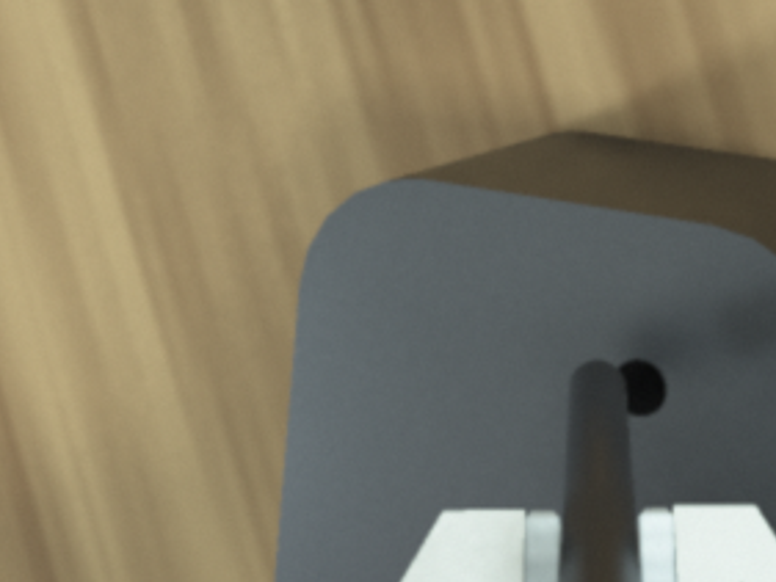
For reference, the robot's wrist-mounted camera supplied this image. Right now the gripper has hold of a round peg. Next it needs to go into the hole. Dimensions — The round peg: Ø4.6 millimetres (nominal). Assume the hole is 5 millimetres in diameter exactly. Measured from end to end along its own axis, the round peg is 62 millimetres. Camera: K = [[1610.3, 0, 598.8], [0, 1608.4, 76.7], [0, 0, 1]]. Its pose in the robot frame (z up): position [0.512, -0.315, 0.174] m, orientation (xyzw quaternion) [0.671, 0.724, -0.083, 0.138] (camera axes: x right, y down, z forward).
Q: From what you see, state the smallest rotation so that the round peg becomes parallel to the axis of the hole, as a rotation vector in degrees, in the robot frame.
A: [18, 0, 0]
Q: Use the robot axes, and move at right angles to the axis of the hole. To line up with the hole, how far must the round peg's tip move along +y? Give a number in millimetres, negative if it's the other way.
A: 2
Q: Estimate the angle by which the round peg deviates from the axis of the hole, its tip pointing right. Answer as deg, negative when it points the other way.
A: -18
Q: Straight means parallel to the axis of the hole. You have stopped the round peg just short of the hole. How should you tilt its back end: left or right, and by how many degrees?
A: Left, 18°
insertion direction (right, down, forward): [0.31, -0.06, 0.95]
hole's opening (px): (638, 388)
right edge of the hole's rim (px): (667, 390)
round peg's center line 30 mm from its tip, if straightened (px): (449, 503)
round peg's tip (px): (596, 386)
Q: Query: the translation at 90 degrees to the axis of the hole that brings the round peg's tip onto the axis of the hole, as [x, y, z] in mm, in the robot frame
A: [1.7, 1.5, 0.0]
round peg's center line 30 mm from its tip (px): (599, 520)
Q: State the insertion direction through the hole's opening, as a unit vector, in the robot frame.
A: [0.00, 0.00, -1.00]
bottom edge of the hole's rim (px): (638, 416)
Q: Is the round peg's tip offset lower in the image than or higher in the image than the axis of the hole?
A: higher
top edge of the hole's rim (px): (638, 359)
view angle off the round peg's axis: 16 degrees
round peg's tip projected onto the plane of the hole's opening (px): (622, 366)
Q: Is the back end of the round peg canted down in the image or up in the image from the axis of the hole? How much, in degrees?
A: down, 1 degree
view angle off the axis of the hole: 22 degrees
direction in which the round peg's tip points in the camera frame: [-0.01, -0.09, 1.00]
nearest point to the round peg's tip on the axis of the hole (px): (613, 409)
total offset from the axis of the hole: 2 mm
